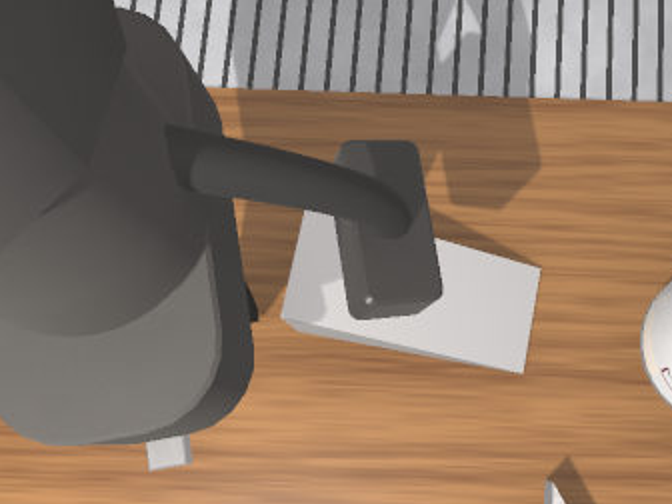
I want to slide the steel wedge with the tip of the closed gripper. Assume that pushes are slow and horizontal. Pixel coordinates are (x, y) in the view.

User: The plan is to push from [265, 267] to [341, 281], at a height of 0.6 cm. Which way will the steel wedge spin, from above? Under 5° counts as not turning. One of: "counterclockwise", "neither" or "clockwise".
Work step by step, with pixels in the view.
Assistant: In the view, it goes mostly right.
The center of mass is at [386, 288]. Projected to the push's height, it's at [387, 292].
The push's line passes through the center of mass.
Pushing right, through the center of mass, slides it with almost no turn.
Answer: neither
